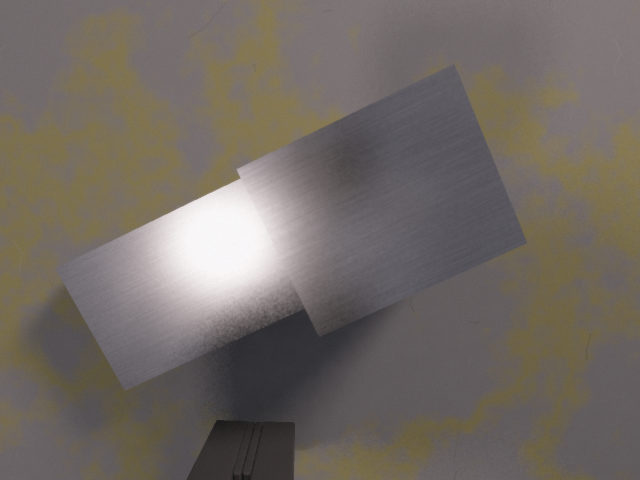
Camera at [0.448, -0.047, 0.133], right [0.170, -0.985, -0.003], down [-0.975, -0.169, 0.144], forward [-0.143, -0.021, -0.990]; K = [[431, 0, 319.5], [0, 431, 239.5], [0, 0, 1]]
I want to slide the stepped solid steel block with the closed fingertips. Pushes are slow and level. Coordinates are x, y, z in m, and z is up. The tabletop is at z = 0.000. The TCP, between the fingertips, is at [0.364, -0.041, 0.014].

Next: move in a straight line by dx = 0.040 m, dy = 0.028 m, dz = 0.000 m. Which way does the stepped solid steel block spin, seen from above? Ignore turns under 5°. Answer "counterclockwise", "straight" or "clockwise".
clockwise

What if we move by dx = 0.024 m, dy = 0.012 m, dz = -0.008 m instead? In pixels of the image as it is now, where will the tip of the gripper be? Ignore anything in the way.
[232, 361]
